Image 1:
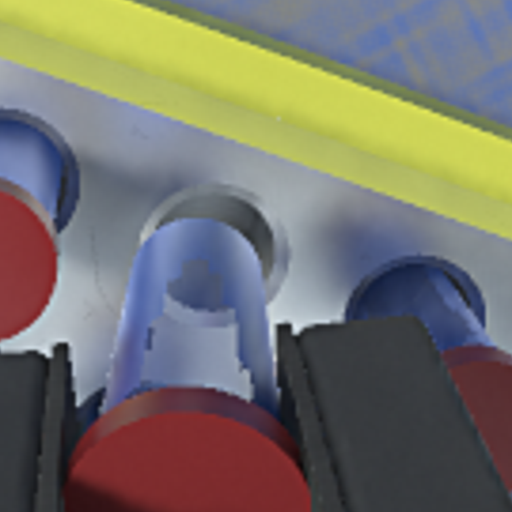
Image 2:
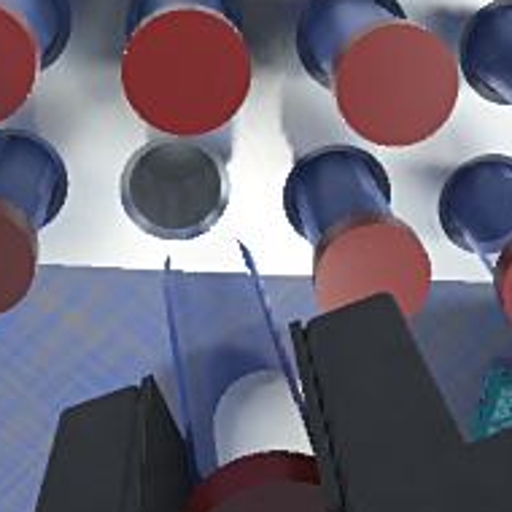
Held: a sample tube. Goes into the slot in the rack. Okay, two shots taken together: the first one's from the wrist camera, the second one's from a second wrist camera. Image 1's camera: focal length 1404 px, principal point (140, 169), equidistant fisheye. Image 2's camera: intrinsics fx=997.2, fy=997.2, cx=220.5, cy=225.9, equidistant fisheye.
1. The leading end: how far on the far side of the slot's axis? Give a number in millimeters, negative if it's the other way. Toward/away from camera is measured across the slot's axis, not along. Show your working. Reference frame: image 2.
Image 2: leading end at (208, 272), slot at (175, 189)
Image 1: leading end at (196, 279), slot at (213, 256)
Let g be the gap along the axis, d the offset away from image 2's camera, and s the offset to the right in image 2
s ≈ 5.0 mm
In image 2 it looks 13.2 mm out along the axis: 0.33 g + 0.94 d - 0.04 s = 13.2
In image 1 it looks 2.1 mm out along the axis: 0.3 g - 0.85 d - 0.43 s = 2.1
Solving: g = 27.4 mm, d = 4.7 mm
So: 4.7
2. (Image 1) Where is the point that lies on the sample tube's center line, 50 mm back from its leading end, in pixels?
(189, 442)
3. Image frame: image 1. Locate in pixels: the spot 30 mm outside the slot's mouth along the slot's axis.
(229, 332)
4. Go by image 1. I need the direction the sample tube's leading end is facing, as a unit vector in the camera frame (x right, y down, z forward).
[0.05, -0.19, 0.98]
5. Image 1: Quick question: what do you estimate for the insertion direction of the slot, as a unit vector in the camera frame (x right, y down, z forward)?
[-0.01, -0.23, 0.97]
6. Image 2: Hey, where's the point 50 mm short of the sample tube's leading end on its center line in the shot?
(253, 456)
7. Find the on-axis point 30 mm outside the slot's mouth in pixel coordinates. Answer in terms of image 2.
(175, 252)
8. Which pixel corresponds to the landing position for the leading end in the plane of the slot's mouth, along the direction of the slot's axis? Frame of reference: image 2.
(203, 211)
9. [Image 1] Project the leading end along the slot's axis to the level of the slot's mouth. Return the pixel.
(186, 216)
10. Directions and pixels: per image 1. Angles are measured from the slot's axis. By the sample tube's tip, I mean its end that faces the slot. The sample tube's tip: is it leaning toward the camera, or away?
away
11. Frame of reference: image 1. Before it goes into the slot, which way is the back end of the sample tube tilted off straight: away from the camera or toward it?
The back end is tilted 3° toward the camera.
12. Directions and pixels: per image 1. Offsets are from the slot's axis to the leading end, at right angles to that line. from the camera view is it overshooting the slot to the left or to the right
to the left
